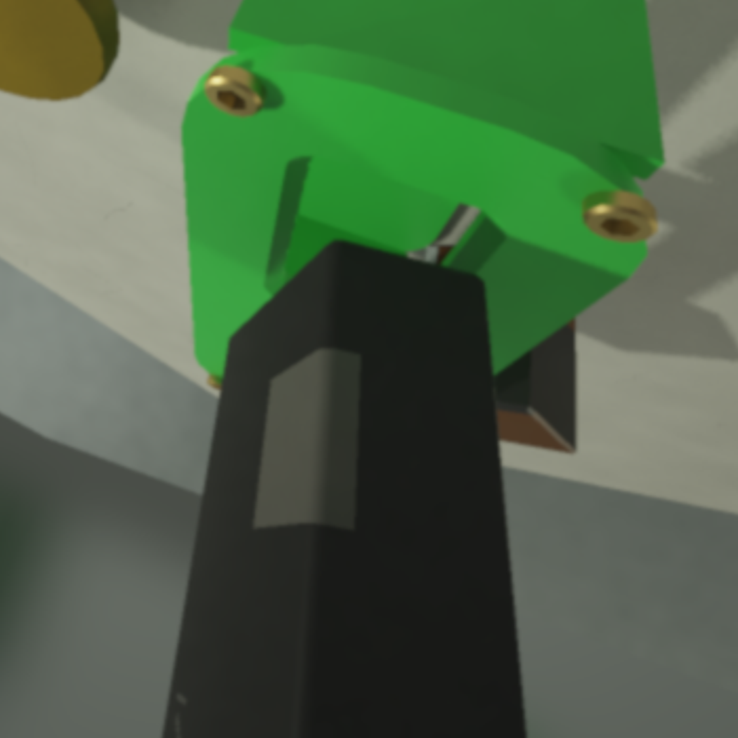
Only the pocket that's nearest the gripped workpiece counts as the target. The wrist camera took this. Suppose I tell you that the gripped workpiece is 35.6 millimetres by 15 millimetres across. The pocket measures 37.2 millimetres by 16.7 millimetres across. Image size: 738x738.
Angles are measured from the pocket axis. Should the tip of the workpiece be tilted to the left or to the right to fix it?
The tip should be tilted to the right.
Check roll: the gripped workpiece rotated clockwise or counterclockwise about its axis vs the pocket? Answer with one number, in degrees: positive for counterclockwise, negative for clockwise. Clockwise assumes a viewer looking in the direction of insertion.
-13
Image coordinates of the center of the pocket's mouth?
[361, 266]
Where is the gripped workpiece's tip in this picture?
[336, 309]
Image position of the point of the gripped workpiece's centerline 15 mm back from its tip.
[325, 490]
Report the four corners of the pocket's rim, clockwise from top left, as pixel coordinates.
[308, 163], [489, 224], [398, 339], [276, 294]
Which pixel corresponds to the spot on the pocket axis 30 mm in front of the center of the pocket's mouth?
[276, 644]
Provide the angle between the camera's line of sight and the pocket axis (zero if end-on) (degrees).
69
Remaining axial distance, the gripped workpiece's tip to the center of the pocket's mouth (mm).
5.0 mm
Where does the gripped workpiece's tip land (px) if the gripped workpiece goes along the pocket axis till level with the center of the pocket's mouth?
[347, 263]
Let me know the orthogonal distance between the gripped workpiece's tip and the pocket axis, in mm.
1.5
